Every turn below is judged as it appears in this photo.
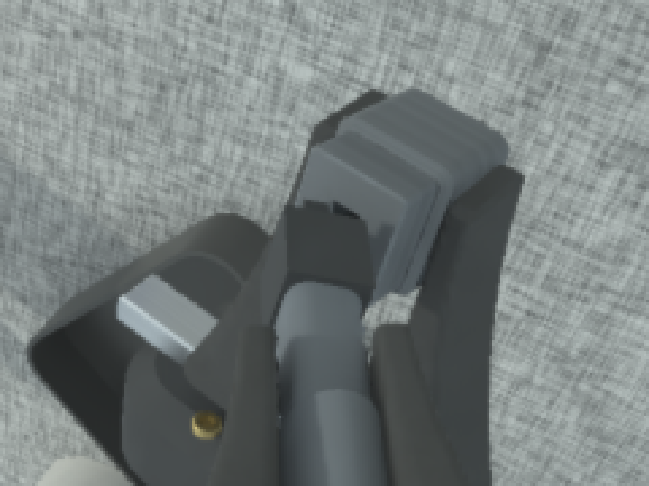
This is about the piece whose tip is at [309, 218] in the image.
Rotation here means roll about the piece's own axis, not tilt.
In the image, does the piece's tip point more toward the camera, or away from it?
Away
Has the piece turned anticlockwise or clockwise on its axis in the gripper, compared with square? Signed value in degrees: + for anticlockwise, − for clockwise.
-15
